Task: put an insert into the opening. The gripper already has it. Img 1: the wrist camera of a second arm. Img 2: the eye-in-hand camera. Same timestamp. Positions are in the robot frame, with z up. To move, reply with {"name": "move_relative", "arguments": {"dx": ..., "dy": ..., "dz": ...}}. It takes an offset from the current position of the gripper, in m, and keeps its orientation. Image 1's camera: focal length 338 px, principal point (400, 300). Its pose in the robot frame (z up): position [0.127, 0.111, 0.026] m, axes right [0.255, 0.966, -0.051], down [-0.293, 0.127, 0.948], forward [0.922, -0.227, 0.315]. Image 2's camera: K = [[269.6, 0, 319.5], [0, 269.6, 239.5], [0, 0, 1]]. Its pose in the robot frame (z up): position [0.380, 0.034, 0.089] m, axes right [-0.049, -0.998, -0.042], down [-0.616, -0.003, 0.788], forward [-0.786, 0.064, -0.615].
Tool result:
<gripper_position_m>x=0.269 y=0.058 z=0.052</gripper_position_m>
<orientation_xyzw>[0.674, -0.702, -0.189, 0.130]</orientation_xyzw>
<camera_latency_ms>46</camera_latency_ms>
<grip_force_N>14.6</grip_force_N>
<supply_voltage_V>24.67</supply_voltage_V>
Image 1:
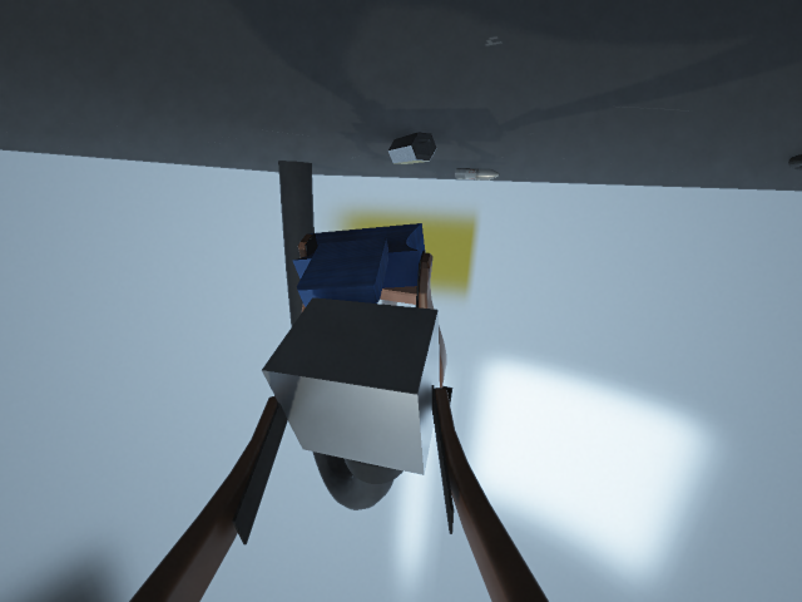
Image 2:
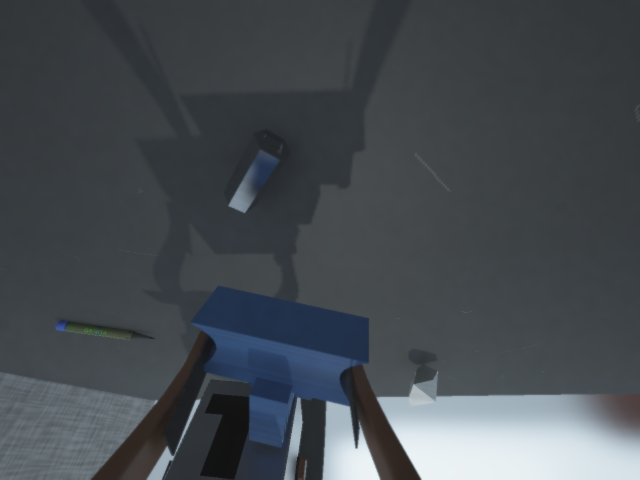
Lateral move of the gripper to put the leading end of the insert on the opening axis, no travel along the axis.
{"name": "move_relative", "arguments": {"dx": 0.004, "dy": 0.018, "dz": 0.008}}
